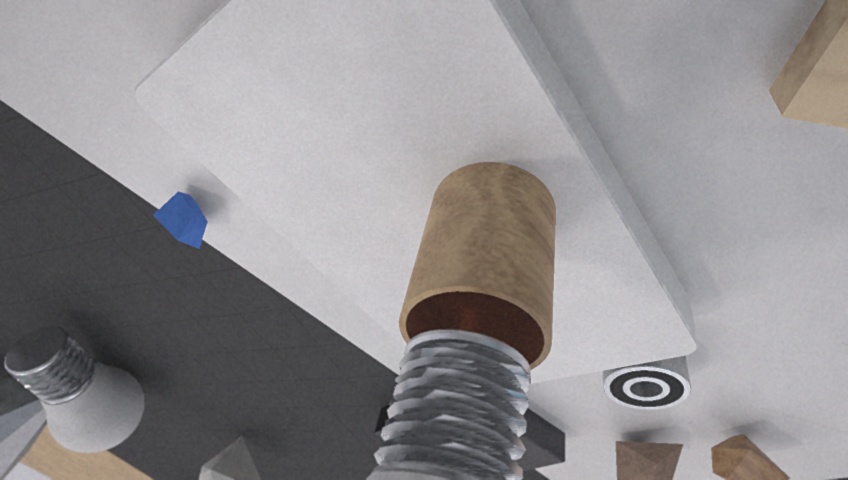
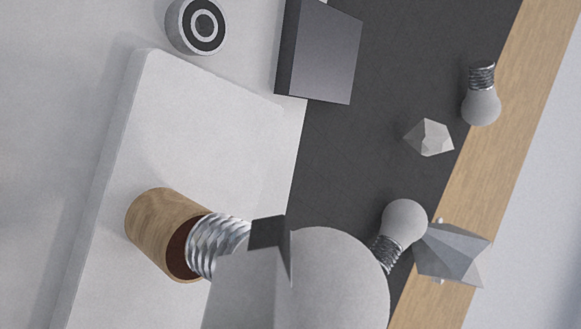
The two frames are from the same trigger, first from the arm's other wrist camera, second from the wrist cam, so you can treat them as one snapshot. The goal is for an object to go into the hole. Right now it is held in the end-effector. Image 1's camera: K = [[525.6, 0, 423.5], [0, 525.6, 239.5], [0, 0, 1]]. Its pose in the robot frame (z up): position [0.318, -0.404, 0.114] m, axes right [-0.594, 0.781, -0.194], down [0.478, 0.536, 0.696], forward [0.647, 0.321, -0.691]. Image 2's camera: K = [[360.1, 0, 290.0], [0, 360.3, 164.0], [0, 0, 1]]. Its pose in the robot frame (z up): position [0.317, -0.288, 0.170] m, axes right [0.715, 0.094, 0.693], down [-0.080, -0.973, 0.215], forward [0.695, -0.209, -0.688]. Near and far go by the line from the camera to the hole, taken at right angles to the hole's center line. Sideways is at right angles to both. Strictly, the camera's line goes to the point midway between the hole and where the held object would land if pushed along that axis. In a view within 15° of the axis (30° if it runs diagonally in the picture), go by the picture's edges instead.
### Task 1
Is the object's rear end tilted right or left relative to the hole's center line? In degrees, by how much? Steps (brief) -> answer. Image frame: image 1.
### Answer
Leading end at (467, 360)
20 mm back along its center line: (448, 463)
If it were straight, that would be at (451, 460)
The difference has a component of 2.4 px left
At about 5.83 px/mm, that's 2.4 / 5.83 = 0.4 mm
Its rear end leans asin(0.4 / 20) = 1° that way, so its leading end points right
So: 1° left
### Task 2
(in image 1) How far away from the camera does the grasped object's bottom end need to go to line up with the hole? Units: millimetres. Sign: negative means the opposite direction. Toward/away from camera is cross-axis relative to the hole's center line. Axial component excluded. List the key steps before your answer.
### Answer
Image 1: leading end at (467, 360), hole at (473, 336)
Image 2: leading end at (210, 242), hole at (198, 247)
Let g be the gap along the axis, d the offset away from image 1's camera, and s the offset to the right in image 1
s ≈ -0.5 mm
In image 1 it looks 4.9 mm out along the axis: 0.82 g + 0.57 d = 4.9
In image 2 it looks -4.4 mm across the axis (down is positive): -0.98 d - 0.2 s = -4.4
Solving: g = 2.8 mm, d = 4.6 mm
So: -4.6
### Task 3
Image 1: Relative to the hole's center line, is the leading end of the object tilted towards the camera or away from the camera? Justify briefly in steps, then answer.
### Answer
Leading end at (467, 360)
20 mm back along its center line: (448, 463)
If it were straight, that would be at (451, 460)
The difference has a component of 4.2 px away from the camera
At about 2.34 px/mm, that's 4.2 / 2.34 = 1.8 mm
Its rear end leans asin(1.8 / 20) = 5° that way, so its leading end points towards the camera
So: Towards
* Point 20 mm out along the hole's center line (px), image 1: (458, 434)
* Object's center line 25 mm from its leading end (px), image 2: (254, 264)
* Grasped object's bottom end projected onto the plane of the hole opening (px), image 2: (207, 239)
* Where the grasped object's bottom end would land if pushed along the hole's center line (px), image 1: (468, 349)
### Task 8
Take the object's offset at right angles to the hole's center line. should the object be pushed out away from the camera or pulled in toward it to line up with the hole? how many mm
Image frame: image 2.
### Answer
pulled in toward the camera, 1.4 mm
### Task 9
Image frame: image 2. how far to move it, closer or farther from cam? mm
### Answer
closer, 1.4 mm
